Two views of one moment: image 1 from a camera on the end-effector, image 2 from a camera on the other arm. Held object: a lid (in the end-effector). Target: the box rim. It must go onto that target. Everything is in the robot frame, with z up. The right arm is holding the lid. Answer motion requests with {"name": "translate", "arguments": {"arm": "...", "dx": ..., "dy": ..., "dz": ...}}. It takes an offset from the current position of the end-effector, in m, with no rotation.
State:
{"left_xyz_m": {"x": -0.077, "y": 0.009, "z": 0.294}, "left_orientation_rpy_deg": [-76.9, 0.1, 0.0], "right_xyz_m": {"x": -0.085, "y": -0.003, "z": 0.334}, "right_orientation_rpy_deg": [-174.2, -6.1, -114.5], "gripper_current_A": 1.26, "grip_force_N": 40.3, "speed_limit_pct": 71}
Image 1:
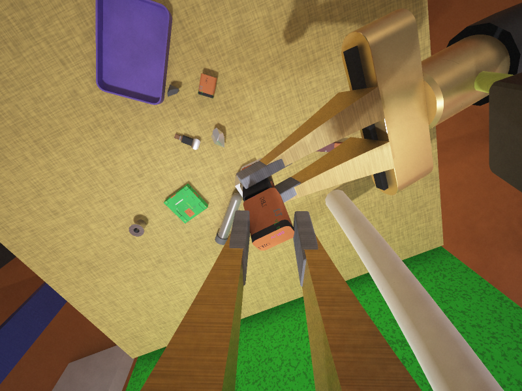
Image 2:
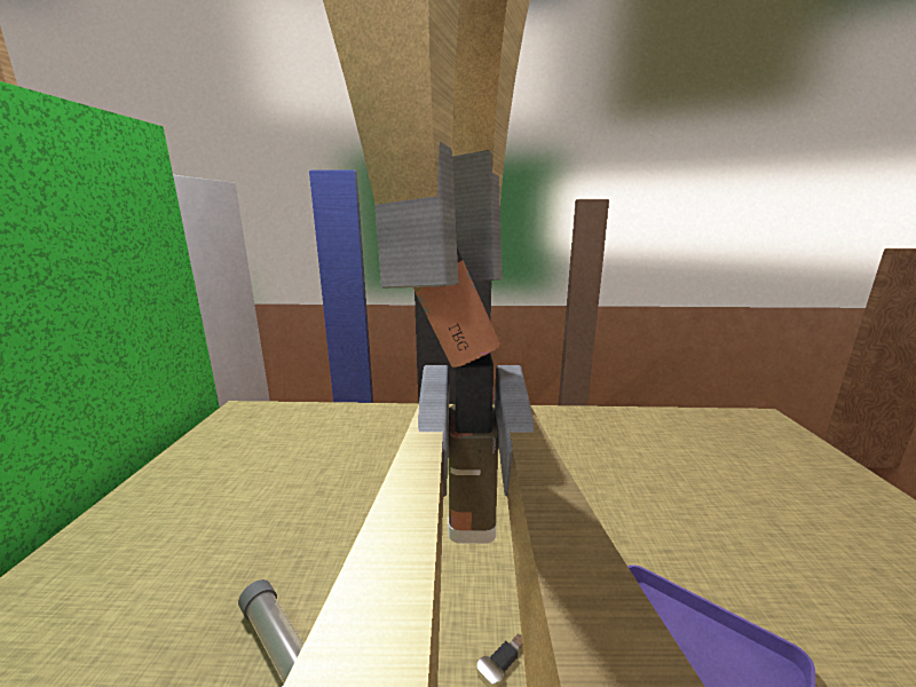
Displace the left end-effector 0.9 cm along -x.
{"name": "translate", "arguments": {"arm": "left", "dx": -0.009, "dy": 0.000, "dz": 0.000}}

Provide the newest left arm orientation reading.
[-76.9, 0.1, 0.0]
